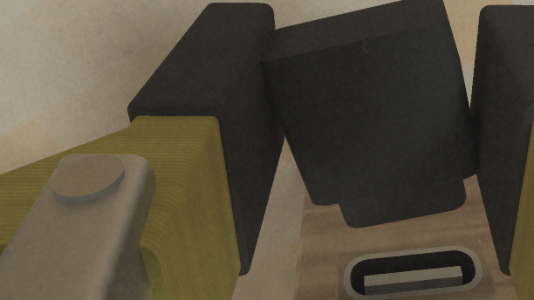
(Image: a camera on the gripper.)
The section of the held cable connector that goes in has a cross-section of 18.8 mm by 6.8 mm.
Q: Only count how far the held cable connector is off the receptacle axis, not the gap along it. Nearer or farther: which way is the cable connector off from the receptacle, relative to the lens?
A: Farther

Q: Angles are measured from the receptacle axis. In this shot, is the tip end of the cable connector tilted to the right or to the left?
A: It's tilted to the right.

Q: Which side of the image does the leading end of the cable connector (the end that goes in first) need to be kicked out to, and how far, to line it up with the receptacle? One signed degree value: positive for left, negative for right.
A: 9°

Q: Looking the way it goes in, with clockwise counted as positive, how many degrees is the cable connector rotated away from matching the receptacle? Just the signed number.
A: +3

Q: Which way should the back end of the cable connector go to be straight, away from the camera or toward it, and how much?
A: Away from the camera, 3 degrees.

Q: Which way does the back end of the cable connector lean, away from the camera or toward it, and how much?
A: Toward the camera, 3 degrees.

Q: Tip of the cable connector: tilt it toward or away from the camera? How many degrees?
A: Toward, 3°
